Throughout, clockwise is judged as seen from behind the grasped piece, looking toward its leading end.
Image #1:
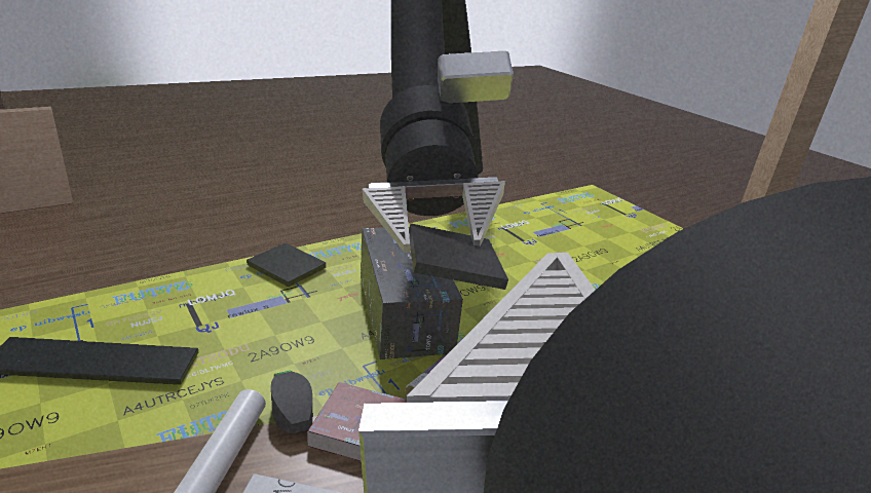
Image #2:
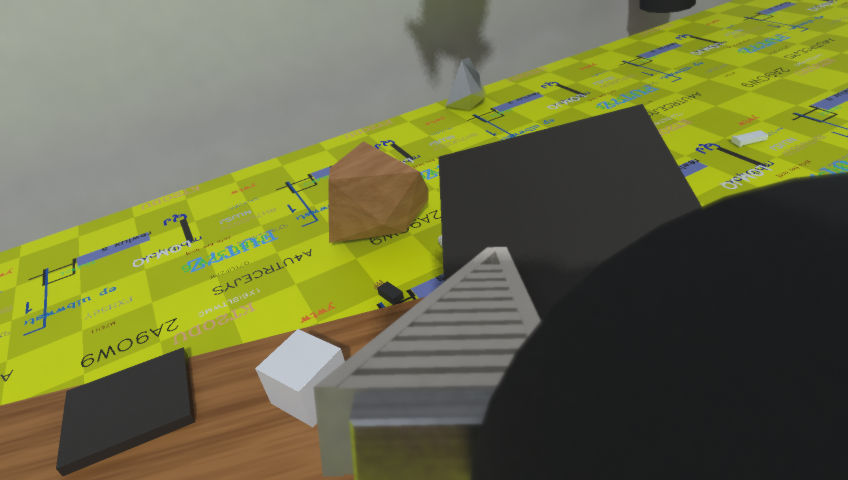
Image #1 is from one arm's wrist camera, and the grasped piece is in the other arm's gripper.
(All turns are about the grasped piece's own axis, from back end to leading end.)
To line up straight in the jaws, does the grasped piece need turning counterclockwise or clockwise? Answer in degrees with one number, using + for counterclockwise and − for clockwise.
-15.6
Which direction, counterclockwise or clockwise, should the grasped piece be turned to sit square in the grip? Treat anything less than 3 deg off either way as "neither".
Clockwise
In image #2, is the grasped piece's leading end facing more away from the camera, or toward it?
Away
